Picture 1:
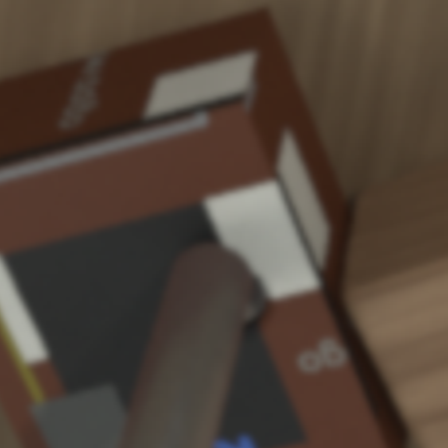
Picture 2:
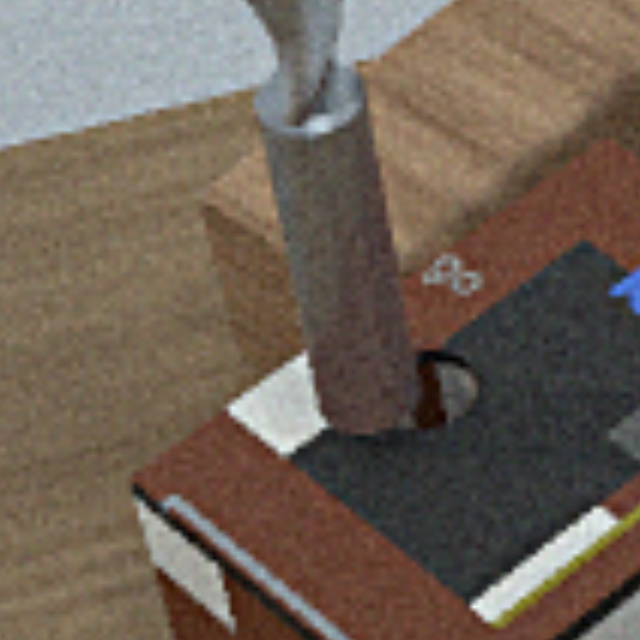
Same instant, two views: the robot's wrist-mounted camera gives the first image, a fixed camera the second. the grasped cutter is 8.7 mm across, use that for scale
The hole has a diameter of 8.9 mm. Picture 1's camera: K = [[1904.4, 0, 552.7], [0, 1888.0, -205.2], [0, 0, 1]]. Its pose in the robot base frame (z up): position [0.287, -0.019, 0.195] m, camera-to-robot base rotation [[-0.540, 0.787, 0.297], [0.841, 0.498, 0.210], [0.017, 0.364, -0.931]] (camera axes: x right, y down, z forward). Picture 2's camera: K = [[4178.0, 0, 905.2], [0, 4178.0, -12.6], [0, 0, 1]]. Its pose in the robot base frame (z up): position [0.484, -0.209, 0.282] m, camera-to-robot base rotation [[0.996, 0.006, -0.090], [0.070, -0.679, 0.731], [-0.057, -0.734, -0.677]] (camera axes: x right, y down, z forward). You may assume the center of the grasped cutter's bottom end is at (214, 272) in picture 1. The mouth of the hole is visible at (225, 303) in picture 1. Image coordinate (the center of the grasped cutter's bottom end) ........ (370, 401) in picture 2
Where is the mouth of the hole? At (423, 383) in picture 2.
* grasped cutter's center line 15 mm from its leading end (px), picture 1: (189, 362)
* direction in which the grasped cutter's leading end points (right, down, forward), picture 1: [0.00, -0.37, 0.93]
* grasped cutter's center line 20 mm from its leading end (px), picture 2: (337, 237)
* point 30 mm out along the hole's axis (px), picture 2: (372, 129)
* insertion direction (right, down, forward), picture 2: [0.06, 0.73, 0.68]
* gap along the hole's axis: 1.3 mm
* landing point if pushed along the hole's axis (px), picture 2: (372, 412)
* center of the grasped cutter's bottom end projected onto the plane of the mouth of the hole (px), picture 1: (216, 265)

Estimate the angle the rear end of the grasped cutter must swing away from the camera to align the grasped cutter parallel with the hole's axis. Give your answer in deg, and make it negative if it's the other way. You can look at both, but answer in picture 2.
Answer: +1

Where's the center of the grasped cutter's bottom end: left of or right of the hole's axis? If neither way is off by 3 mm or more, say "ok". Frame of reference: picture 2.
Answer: left
